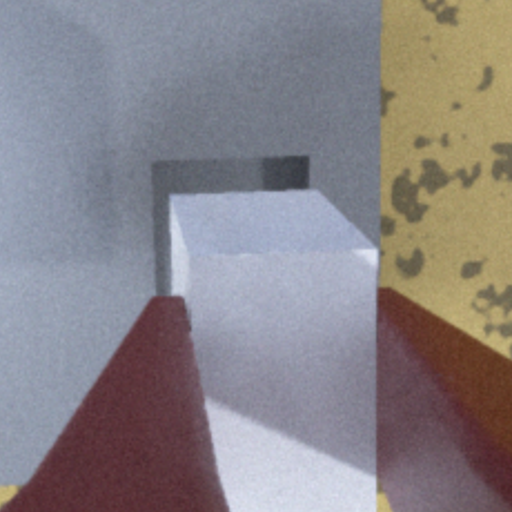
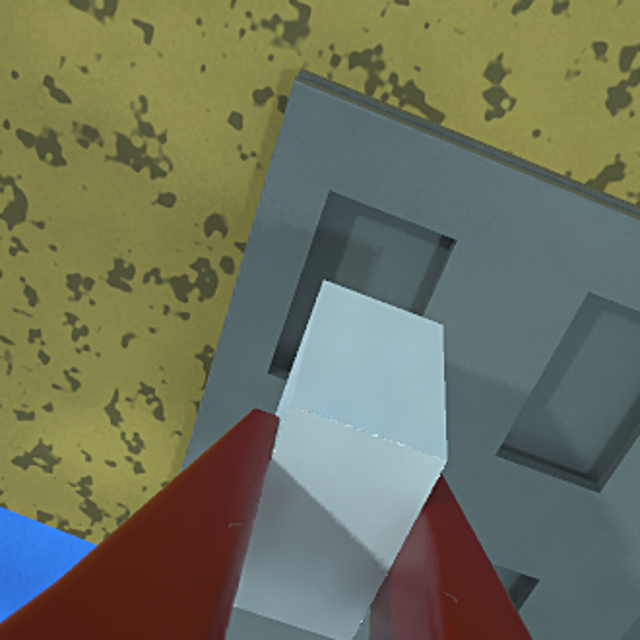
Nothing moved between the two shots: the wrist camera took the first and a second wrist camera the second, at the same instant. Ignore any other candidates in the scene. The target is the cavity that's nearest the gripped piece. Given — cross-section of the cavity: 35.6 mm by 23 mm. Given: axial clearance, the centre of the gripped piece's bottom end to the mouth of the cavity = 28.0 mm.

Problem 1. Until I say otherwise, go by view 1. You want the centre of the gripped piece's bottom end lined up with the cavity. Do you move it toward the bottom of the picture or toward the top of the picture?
Down

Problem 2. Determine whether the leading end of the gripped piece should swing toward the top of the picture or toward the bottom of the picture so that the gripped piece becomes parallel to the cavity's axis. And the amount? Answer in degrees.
0°
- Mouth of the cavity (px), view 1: (232, 277)
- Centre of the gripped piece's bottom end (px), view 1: (245, 312)
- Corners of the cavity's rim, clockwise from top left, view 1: (151, 161), (309, 155), (310, 389), (159, 396)
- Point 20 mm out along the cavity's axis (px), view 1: (246, 310)
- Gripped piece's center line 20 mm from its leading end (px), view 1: (264, 355)
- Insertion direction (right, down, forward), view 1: [-0.07, -0.23, 0.97]
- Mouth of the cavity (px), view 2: (356, 311)
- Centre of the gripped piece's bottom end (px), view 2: (346, 392)
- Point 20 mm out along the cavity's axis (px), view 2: (348, 359)
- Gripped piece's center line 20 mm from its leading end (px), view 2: (335, 459)
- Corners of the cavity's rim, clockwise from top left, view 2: (329, 190), (457, 240), (379, 414), (267, 373)
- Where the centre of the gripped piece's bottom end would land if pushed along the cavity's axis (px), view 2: (357, 321)
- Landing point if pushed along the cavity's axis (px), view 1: (226, 266)

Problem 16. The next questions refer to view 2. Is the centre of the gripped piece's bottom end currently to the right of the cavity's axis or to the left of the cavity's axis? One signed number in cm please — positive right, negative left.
0.1

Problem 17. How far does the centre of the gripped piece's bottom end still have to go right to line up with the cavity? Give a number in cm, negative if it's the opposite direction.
-0.1
